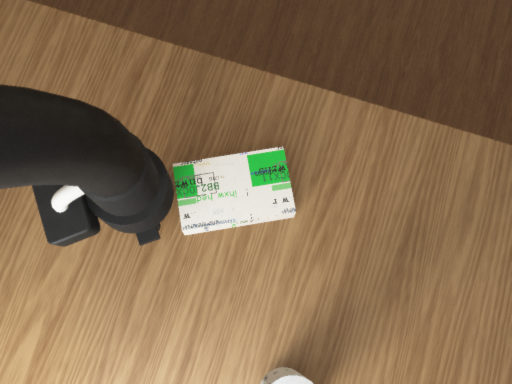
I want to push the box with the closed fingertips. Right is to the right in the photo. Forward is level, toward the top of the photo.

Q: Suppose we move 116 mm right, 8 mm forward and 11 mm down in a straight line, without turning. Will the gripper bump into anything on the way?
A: Yes
